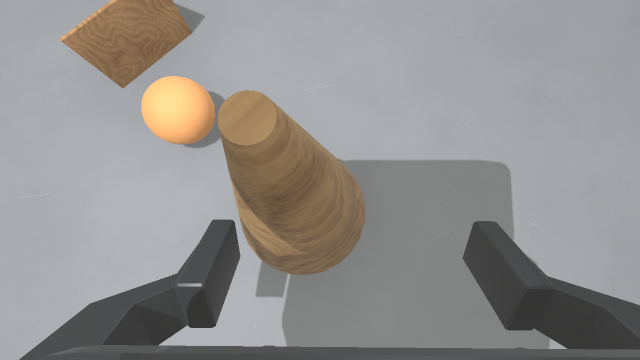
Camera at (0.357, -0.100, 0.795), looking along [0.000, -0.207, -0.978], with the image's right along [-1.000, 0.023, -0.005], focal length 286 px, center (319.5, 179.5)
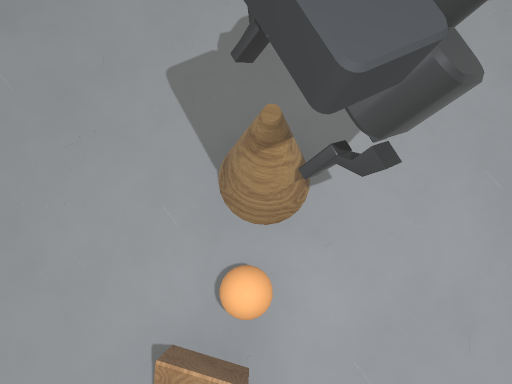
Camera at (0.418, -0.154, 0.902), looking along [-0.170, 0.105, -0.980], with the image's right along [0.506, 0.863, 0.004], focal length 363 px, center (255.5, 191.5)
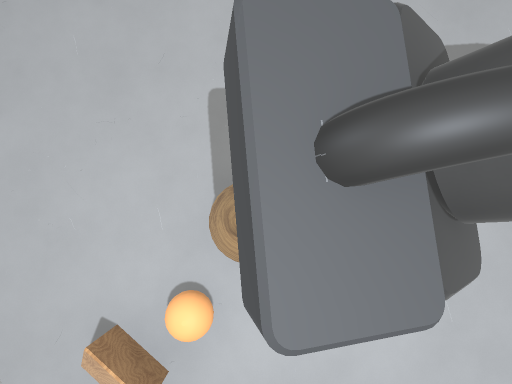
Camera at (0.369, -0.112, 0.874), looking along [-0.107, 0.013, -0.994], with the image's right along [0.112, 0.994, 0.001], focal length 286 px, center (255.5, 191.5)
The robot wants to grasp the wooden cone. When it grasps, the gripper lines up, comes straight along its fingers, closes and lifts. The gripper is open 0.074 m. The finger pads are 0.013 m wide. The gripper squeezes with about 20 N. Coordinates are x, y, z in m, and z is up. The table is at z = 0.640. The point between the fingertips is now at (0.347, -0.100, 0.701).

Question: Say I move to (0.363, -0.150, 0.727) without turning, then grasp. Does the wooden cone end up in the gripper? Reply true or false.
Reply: false
